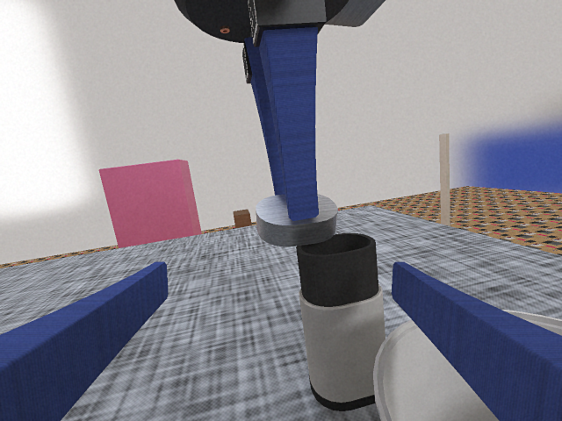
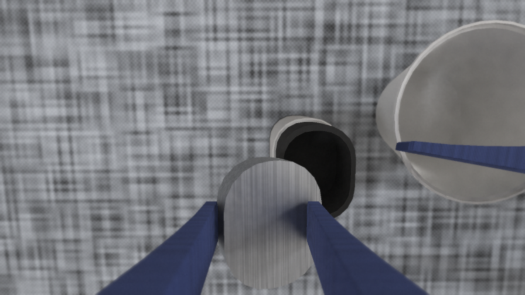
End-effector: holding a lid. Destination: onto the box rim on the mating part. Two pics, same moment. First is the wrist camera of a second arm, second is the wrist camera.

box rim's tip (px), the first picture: (334,243)
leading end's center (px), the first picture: (296,227)
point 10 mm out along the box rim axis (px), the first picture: (332,223)
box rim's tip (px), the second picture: (316,174)
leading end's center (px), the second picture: (262,214)
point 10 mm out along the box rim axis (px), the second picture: (322,180)
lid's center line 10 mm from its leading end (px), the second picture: (273,223)
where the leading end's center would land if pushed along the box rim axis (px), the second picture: (262,208)
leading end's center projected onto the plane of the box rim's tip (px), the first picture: (297,237)
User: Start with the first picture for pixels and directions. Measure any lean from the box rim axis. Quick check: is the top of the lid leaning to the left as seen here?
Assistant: No.
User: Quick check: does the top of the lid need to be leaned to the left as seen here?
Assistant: Yes.
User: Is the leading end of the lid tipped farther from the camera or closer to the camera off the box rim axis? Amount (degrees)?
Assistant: 18° farther
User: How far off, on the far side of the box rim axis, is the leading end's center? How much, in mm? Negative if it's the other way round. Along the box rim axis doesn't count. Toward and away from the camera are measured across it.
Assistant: +16
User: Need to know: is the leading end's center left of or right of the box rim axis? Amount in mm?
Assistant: 18 mm left
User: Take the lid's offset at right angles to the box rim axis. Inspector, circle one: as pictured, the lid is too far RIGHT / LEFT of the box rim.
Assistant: Left
